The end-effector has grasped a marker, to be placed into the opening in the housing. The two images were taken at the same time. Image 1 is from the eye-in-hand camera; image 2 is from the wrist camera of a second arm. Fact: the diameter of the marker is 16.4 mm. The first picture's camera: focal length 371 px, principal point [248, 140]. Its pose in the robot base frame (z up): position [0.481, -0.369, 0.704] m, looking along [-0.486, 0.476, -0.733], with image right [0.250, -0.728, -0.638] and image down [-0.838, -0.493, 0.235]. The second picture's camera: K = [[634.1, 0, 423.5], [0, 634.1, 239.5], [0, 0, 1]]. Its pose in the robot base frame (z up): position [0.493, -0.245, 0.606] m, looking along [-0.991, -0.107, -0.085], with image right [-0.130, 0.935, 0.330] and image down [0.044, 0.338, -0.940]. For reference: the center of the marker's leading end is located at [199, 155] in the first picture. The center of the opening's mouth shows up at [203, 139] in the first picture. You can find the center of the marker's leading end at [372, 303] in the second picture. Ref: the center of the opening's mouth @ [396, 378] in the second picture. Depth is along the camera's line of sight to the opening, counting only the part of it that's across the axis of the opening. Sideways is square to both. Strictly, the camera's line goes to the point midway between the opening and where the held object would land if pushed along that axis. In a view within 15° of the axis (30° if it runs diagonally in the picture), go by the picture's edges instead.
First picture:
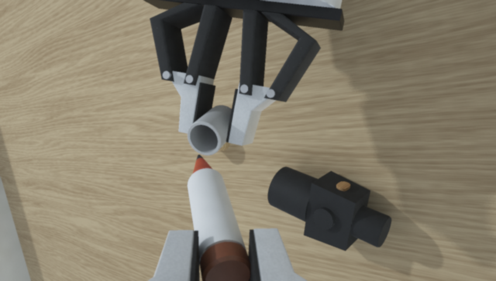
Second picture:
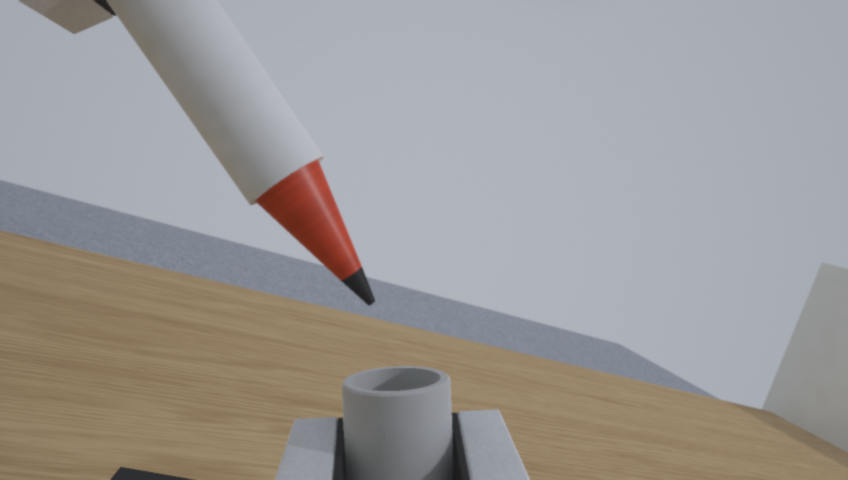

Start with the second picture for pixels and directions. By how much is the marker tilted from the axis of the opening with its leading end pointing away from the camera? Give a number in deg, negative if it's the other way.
2
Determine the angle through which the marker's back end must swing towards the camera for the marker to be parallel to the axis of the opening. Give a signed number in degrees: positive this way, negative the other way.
-2
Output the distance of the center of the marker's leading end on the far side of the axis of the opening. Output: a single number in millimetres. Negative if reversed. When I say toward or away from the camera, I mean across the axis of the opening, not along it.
2.6
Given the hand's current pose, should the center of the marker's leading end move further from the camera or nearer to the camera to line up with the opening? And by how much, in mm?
Nearer, 2.6 mm
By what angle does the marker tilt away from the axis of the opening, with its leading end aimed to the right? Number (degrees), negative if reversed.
32
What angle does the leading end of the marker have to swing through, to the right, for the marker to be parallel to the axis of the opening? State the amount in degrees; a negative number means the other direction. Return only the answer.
-32
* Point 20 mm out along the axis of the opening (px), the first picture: [186, 154]
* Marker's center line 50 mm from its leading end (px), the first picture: [212, 212]
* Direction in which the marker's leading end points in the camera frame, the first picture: [-0.22, -0.42, 0.88]
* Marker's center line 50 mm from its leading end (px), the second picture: [219, 82]
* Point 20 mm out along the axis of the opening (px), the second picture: [392, 273]
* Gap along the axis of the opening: 14.2 mm
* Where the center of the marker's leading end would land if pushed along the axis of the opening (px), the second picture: [375, 376]
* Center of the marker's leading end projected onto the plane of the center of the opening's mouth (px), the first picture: [210, 144]
